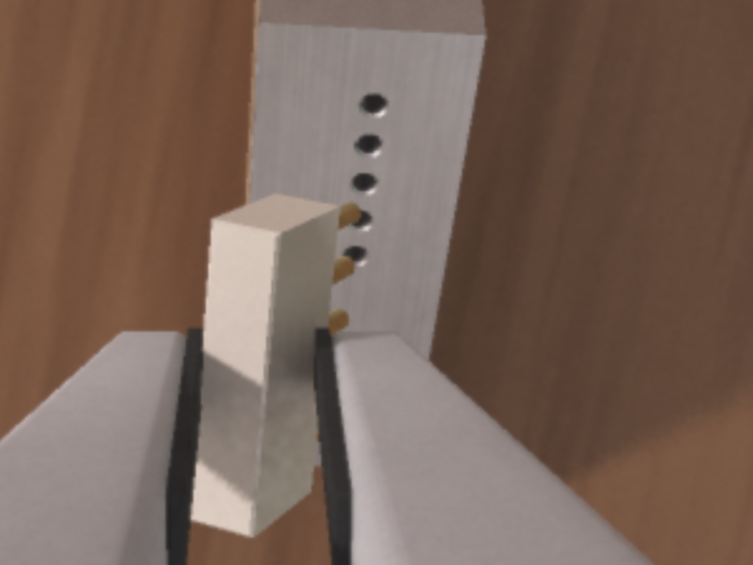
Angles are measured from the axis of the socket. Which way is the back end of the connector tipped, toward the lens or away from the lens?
Toward the lens

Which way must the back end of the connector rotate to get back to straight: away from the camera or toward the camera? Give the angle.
Away from the camera, 30.6°

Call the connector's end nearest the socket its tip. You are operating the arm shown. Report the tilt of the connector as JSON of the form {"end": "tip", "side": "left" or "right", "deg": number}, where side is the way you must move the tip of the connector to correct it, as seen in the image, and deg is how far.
{"end": "tip", "side": "left", "deg": 23.1}

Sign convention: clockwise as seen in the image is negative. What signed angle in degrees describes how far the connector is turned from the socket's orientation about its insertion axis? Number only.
4.7

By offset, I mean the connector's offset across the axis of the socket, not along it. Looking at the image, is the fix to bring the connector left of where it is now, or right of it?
The fix is to bring it right.

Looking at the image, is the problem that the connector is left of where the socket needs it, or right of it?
It's left of it.

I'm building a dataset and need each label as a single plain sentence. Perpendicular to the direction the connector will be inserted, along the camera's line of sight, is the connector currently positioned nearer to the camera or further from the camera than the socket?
It is positioned nearer to the camera.
